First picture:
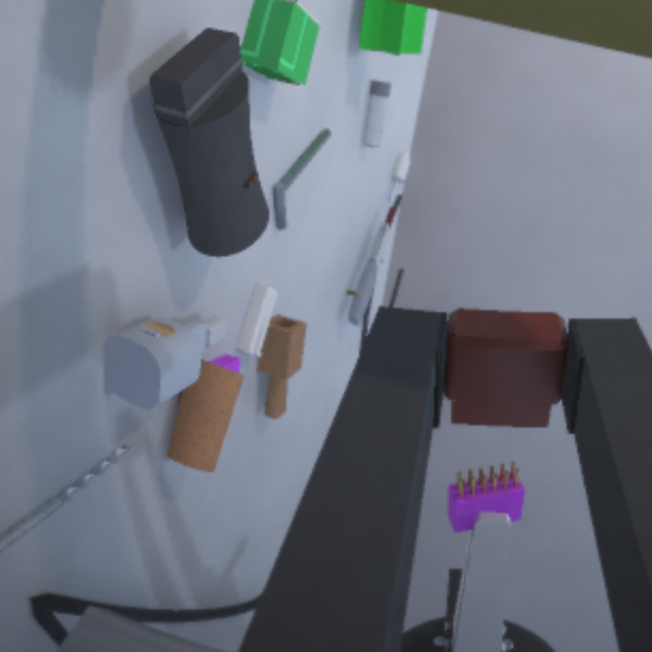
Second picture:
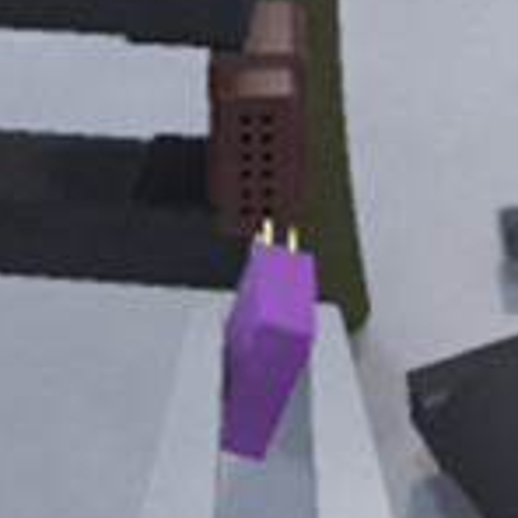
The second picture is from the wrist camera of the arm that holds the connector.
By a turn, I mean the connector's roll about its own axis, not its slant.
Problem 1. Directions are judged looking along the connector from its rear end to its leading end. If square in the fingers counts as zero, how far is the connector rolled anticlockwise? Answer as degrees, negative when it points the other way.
-19
